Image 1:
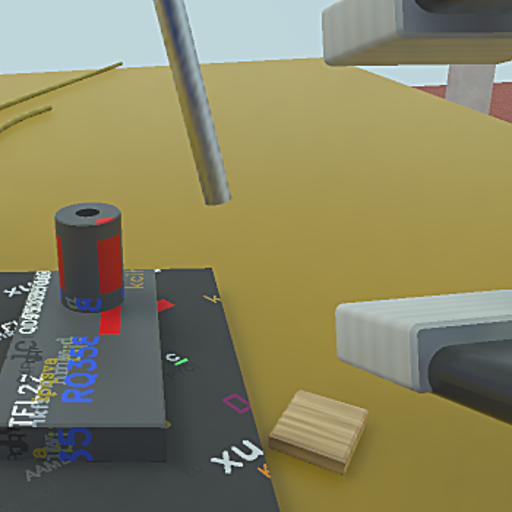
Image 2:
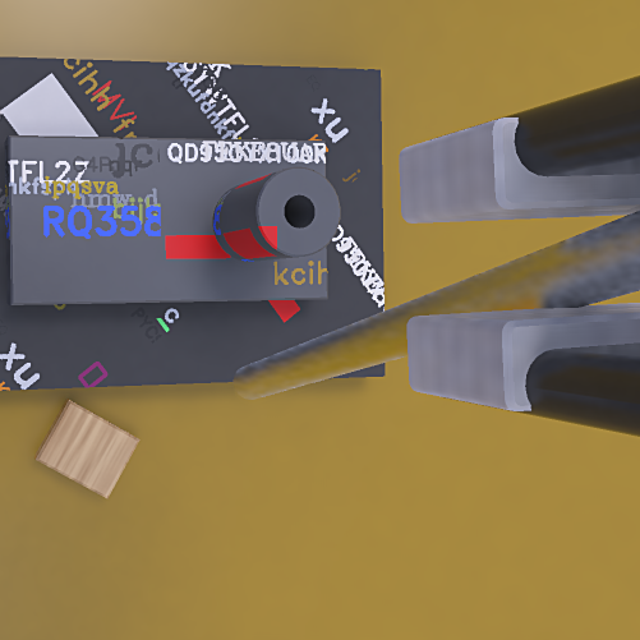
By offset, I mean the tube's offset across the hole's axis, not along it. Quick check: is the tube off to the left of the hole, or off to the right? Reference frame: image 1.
It's off to the right.

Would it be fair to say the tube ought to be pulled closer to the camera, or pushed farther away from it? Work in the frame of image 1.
pushed

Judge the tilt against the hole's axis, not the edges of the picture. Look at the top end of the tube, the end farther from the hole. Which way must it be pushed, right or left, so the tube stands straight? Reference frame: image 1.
Right

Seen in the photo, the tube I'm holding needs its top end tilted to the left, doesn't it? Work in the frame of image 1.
No
